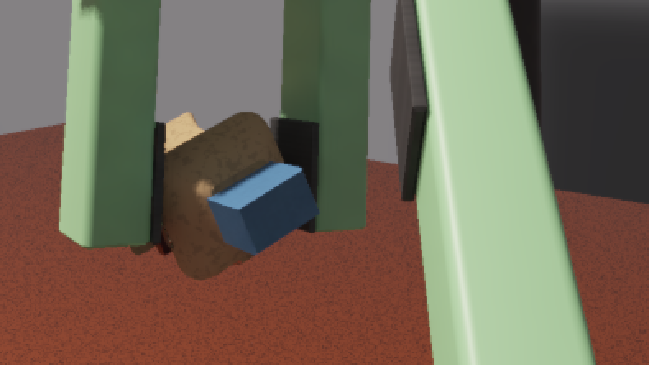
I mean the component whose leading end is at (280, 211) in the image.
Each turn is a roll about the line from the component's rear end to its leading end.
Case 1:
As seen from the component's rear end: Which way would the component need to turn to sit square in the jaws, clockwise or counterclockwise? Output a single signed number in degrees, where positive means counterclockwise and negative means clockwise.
27

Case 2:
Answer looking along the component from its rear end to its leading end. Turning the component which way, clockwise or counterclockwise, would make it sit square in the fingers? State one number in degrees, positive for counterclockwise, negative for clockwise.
27

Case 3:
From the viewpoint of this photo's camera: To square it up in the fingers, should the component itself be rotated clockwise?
yes
